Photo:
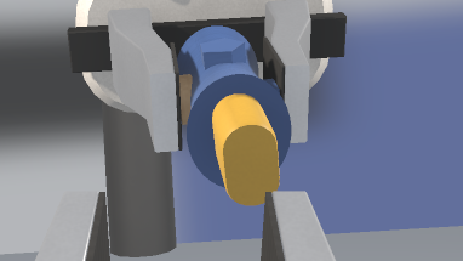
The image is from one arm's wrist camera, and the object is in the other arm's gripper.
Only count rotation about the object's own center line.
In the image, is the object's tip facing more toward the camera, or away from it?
toward

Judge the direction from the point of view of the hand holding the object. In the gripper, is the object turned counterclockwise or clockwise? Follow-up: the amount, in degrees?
clockwise, 5°
